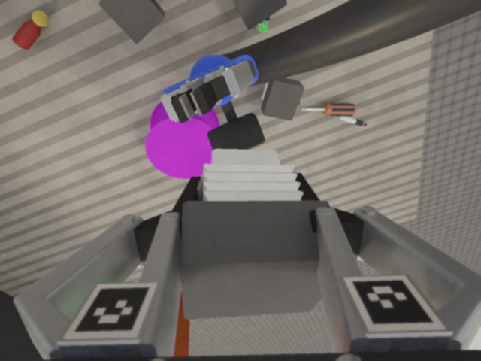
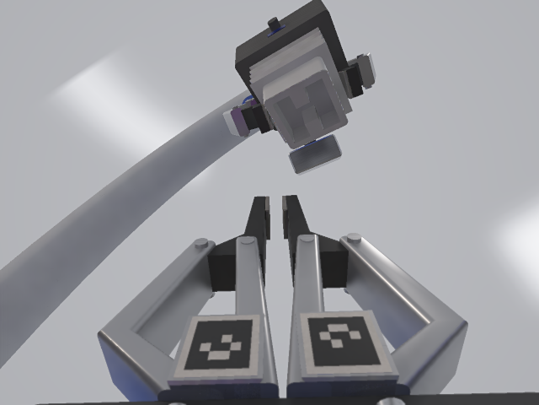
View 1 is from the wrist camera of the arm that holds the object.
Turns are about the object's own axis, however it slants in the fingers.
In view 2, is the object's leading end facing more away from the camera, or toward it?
Toward
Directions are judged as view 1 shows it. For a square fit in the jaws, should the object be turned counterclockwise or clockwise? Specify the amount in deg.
Counterclockwise, 9 degrees
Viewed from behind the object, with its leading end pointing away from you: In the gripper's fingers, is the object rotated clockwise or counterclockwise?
Clockwise
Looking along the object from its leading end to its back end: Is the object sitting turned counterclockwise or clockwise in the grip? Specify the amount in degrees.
Counterclockwise, 9 degrees
